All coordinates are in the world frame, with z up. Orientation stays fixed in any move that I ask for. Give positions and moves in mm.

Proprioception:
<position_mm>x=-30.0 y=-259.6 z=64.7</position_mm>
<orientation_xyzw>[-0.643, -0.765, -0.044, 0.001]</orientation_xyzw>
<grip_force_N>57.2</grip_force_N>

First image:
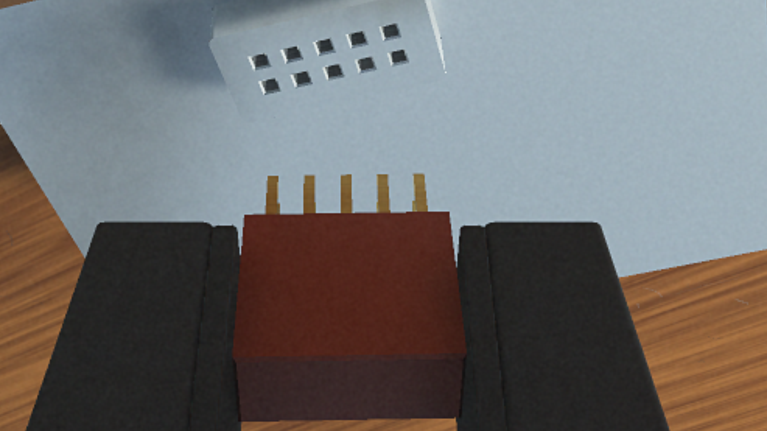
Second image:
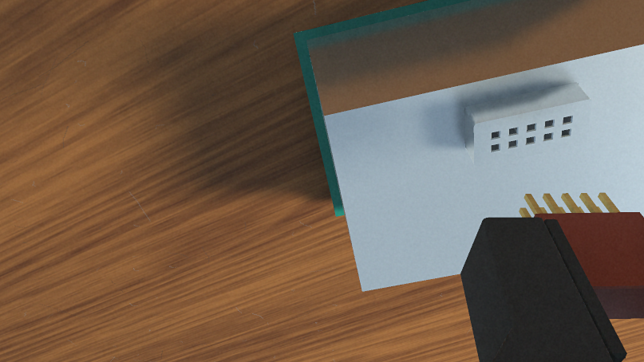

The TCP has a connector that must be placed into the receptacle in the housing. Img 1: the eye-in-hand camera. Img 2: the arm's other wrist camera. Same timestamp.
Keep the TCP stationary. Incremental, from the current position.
x=0.0 y=0.0 z=0.0
